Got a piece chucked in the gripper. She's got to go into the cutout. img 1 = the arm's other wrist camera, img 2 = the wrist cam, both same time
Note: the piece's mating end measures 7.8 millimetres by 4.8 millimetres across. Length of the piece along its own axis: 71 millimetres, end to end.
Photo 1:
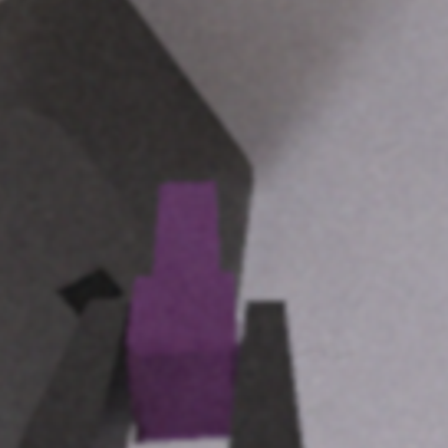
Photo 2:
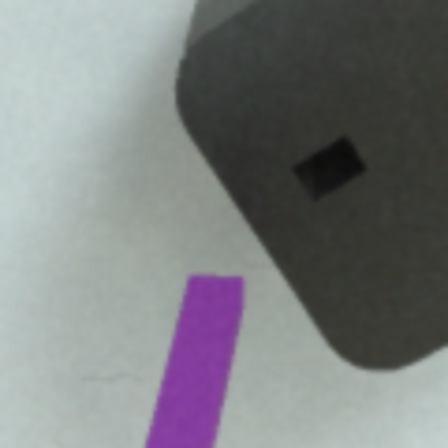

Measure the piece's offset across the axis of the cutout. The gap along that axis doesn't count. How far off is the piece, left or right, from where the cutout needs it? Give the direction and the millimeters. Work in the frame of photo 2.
15 mm left

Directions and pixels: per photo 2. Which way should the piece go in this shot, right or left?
It should go right.

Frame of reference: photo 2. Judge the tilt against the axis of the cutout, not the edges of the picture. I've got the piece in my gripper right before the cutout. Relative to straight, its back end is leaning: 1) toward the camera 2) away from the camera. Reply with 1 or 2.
2

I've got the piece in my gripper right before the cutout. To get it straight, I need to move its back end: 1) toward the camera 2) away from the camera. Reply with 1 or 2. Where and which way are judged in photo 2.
1

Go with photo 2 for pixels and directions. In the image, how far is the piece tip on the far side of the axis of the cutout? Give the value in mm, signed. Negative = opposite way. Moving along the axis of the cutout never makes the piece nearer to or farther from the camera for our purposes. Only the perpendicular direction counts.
18

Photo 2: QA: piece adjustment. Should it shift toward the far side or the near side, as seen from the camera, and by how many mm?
Near side, 18 mm

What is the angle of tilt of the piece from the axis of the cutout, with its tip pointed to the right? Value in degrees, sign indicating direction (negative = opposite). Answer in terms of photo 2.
6

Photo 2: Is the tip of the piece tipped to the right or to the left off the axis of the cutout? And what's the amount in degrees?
right, 6°

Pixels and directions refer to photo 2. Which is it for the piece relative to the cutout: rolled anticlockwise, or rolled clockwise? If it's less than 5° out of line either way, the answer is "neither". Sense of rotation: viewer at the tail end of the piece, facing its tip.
clockwise

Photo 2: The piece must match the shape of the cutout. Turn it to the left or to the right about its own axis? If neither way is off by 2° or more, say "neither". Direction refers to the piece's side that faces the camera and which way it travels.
left
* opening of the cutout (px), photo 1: (90,292)
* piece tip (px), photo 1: (188,199)
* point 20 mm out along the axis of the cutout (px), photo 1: (68,374)
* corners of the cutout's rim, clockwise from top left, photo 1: (55,291), (102,265), (126,293), (79,318)
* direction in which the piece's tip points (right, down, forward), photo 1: [-0.11, -0.30, 0.95]
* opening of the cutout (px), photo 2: (329,168)
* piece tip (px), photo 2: (217,288)
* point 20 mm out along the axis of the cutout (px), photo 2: (333,222)
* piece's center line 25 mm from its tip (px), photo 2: (189,409)
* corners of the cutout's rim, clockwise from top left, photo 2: (291,167), (346,134), (368,170), (313,202)
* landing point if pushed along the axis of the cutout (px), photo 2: (217,285)
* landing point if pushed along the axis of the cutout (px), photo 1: (189,194)

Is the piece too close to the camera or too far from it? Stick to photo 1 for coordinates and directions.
Too close

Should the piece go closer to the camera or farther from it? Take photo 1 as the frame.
Farther
